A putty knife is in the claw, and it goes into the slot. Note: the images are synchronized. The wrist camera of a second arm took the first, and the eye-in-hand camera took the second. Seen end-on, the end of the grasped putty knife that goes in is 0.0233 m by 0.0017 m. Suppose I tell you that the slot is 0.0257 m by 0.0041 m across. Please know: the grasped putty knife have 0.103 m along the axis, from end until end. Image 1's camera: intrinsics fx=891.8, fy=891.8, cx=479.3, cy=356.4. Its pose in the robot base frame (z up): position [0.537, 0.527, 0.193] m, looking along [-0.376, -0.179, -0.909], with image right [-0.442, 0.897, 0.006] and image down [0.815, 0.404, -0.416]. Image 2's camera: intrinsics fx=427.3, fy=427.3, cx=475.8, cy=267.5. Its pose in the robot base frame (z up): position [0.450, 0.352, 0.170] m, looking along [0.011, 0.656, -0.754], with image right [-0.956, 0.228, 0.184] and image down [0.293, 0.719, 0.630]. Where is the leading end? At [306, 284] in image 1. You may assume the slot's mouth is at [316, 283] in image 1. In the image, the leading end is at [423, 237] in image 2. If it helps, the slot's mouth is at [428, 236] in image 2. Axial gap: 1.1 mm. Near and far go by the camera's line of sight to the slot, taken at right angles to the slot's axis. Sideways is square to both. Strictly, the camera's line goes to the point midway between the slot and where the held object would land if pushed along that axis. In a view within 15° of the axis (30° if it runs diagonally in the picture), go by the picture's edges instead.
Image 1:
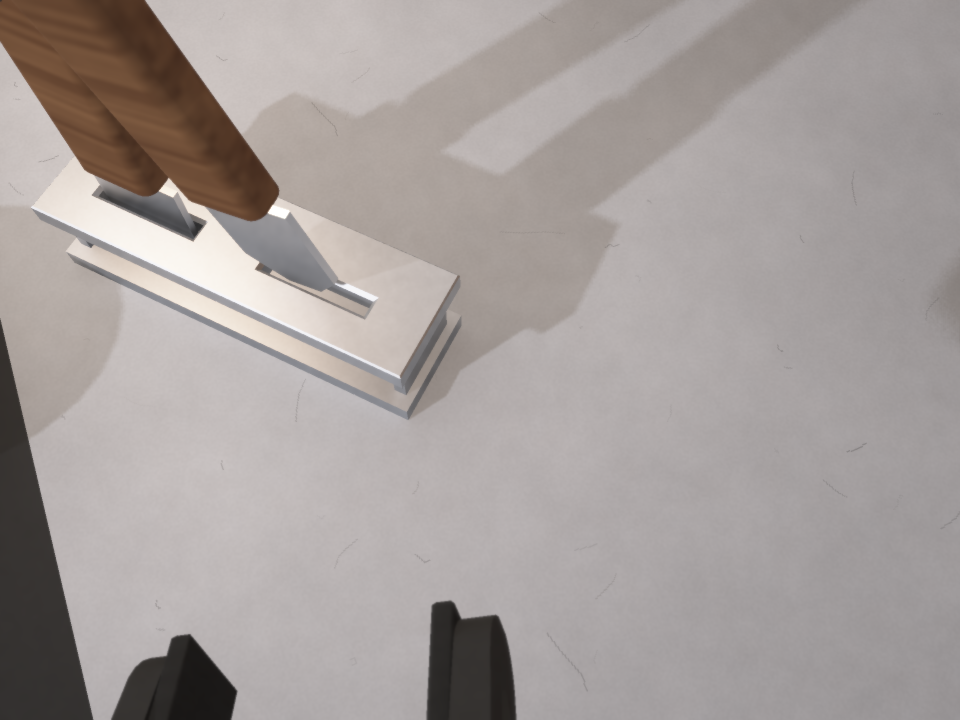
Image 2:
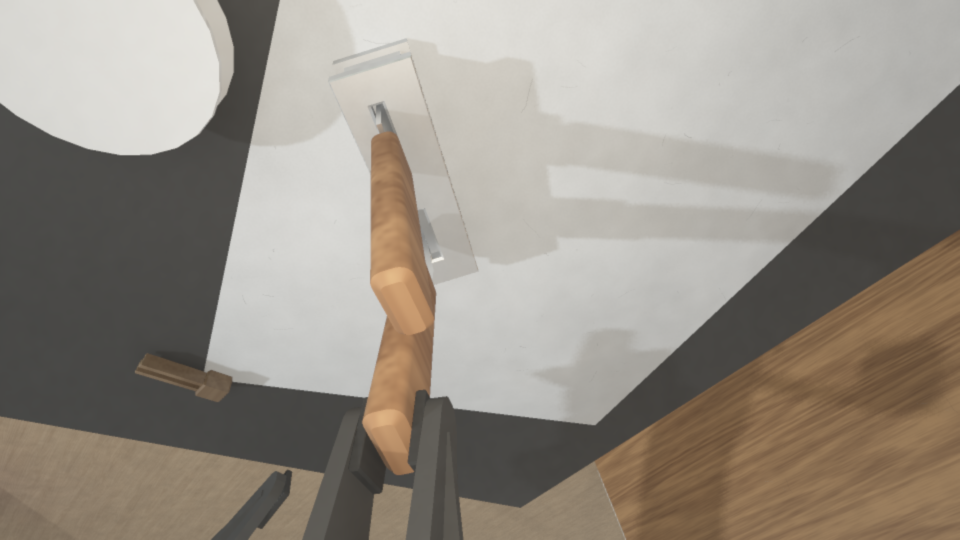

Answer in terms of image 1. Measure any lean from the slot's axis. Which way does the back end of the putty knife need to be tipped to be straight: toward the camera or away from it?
The back end needs to be tipped toward the camera.
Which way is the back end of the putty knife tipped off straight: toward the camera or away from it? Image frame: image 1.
The back end is tipped away from the camera.
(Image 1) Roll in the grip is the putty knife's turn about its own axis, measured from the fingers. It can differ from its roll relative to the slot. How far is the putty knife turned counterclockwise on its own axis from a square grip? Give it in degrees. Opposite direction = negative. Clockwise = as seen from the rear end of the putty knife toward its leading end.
+1.7
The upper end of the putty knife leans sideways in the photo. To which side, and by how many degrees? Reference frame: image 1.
Left, 12.0°
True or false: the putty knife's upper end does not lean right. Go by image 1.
true
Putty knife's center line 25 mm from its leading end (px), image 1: [253, 219]
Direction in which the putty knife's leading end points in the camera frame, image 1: [0.22, 0.42, 0.88]
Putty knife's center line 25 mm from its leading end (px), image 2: [419, 266]
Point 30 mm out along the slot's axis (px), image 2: [436, 284]
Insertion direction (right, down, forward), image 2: [-0.18, -0.63, 0.75]
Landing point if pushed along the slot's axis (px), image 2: [423, 235]
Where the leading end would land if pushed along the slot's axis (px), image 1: [306, 286]
